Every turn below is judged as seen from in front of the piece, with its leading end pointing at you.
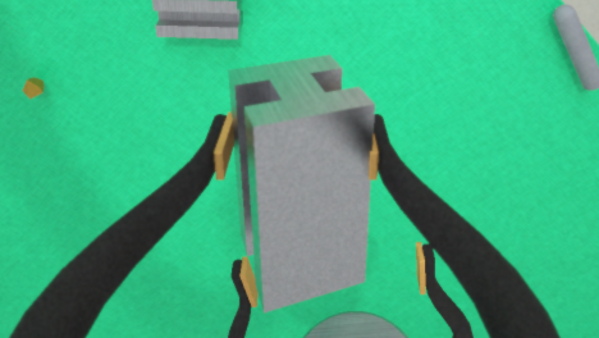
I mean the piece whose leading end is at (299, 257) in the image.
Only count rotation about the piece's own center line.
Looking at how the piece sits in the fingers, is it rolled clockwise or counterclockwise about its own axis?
Clockwise
